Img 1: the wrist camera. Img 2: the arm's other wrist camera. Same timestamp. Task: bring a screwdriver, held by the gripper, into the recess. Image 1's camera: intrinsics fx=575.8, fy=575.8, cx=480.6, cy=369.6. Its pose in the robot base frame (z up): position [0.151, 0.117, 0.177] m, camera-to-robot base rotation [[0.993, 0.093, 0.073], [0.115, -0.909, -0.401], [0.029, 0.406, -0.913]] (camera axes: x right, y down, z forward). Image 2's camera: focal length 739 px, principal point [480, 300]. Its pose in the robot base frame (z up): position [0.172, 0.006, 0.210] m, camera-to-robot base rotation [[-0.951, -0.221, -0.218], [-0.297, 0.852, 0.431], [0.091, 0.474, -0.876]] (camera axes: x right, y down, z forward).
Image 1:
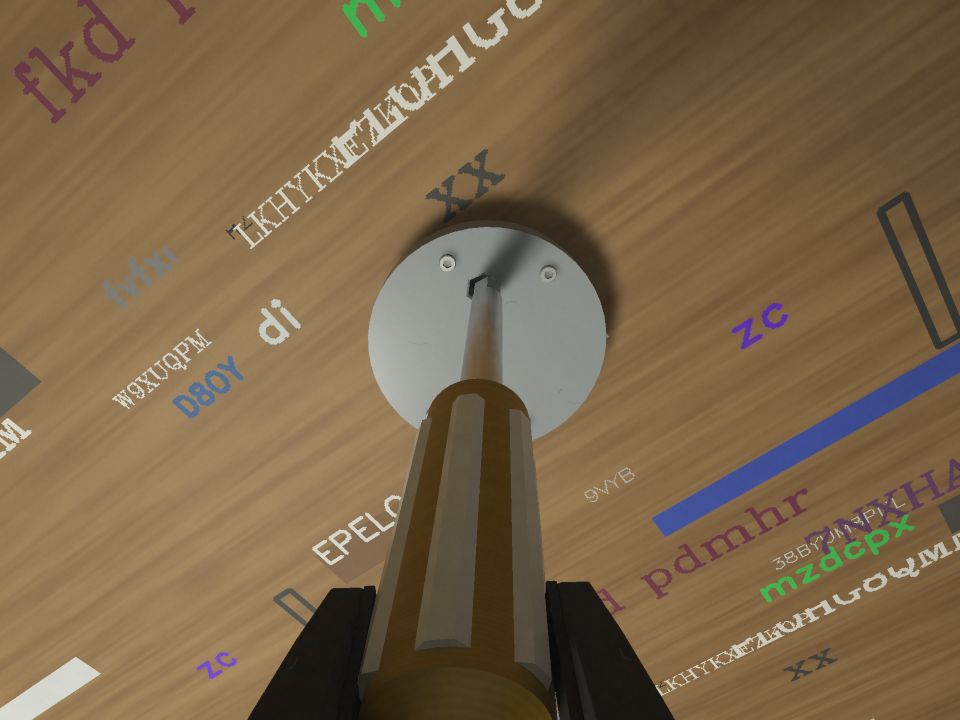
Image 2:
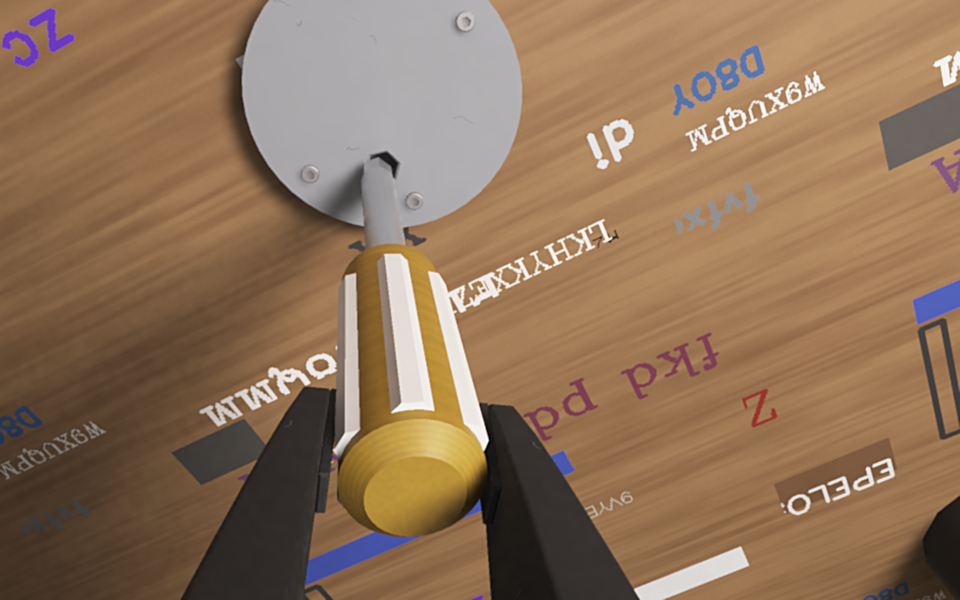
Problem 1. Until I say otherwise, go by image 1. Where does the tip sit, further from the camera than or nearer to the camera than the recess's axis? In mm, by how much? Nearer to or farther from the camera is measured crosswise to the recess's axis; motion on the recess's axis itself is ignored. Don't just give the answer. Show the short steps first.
Image 1: tip at [487, 289], recess at [482, 289]
Image 2: tip at [376, 171], recess at [382, 167]
Let g be the gap along the axis, d the offset away from image 1's camera, and s the offset to the right in image 1
s ≈ 1.6 mm
In image 1 it looks 0.4 mm out along the axis: 0.28 g + 0.96 d - 0.02 s = 0.4
In image 2 it looks 1.2 mm out along the axis: 0.31 g - 0.95 d + 0.07 s = 1.2
Solving: g = 2.6 mm, d = -0.3 mm
Answer: nearer, 0.3 mm
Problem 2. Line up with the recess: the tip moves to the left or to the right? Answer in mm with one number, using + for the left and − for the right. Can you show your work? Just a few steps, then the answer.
Tip at [487, 289], recess at [482, 289]
Gap along the axis ≈ 2.5 mm
Pushed straight in, it lands at [487, 287]
Its miss has a component of 5.4 px to the right
Scale that way ≈ 3.4 px/mm
Offset = 5.4 / 3.4 = 1.6 mm
Answer: 1.6
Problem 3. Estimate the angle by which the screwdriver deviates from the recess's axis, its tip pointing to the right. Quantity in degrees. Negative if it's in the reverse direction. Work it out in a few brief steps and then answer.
Tip at [487, 289]
50 mm back along its center line: [482, 364]
If it were straight, that would be at [497, 356]
The difference has a component of 15.8 px to the left
At about 4.72 px/mm, that's 15.8 / 4.72 = 3.3 mm
Its back end leans asin(3.3 / 50) = 4° that way, so its tip points to the right
Answer: 4
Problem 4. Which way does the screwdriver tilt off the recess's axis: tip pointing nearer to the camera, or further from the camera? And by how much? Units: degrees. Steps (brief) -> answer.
Tip at [487, 289]
50 mm back along its center line: [482, 364]
If it were straight, that would be at [497, 356]
The difference has a component of 7.0 px further from the camera
At about 4.34 px/mm, that's 7.0 / 4.34 = 1.6 mm
Its back end leans asin(1.6 / 50) = 2° that way, so its tip points nearer to the camera
Answer: nearer, 2 degrees
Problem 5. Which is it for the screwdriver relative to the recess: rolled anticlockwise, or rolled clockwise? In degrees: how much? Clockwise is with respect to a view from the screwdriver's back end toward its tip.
anticlockwise, 7 degrees
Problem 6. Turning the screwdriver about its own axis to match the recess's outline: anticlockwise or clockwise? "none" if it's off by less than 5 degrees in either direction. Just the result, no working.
clockwise
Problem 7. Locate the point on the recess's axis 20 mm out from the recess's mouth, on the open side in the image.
[484, 310]
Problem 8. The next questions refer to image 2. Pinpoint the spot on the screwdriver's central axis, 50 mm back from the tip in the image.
[384, 240]
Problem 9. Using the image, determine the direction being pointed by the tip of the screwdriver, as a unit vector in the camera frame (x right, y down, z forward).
[-0.16, -0.45, 0.88]
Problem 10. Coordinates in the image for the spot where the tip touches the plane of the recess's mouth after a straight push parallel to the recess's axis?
[376, 168]
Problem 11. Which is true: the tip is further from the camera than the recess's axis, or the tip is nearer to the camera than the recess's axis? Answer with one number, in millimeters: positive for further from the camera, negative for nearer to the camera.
0.4
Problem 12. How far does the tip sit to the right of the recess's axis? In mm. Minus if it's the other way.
-1.5
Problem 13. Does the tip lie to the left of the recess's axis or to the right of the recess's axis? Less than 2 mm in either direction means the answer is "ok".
ok
